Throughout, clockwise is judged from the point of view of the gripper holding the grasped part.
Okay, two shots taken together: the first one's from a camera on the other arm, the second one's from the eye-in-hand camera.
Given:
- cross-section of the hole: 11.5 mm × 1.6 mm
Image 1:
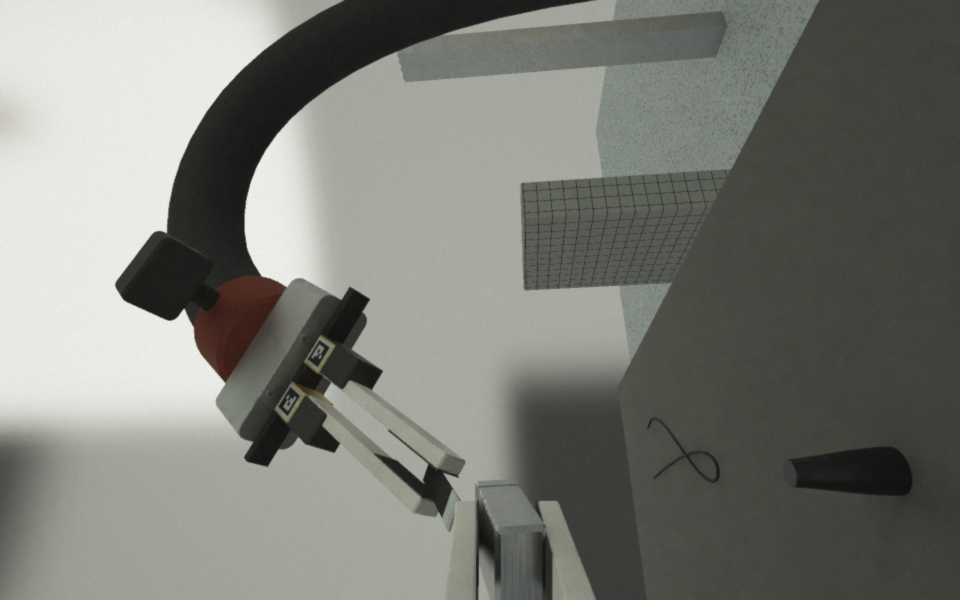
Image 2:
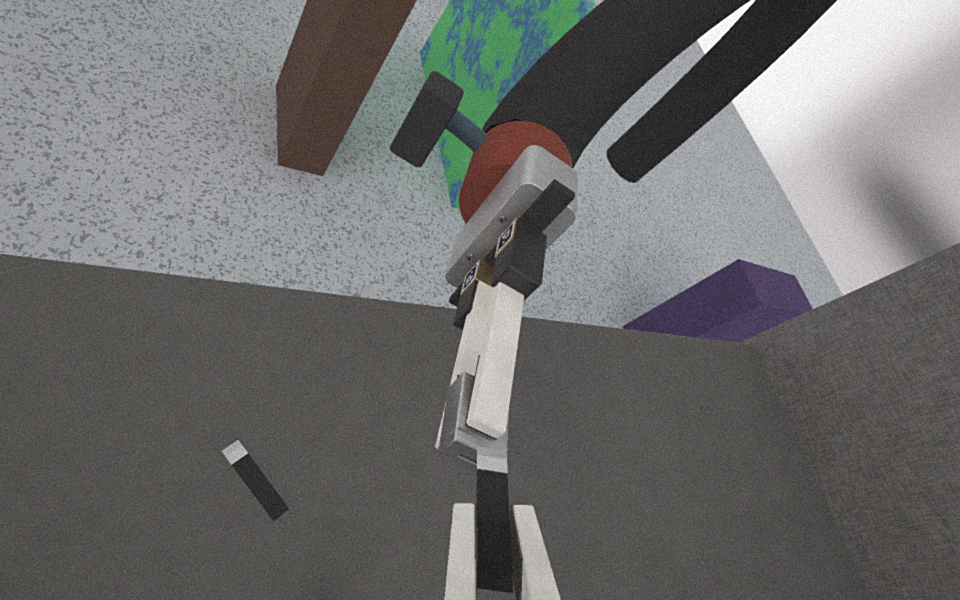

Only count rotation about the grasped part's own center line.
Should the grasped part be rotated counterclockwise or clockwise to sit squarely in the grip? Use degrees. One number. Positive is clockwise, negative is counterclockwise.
-11

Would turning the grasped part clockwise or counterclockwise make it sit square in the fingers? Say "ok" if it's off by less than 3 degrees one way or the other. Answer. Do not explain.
counterclockwise

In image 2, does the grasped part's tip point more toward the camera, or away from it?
away
